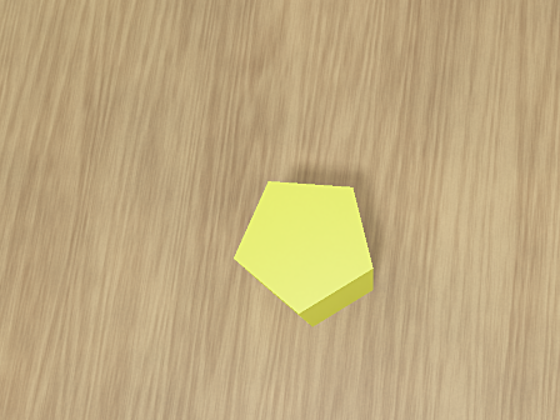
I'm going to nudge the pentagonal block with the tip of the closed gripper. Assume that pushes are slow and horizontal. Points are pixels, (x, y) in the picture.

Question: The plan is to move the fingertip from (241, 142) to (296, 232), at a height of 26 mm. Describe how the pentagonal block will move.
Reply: It slides along with almost no turn.
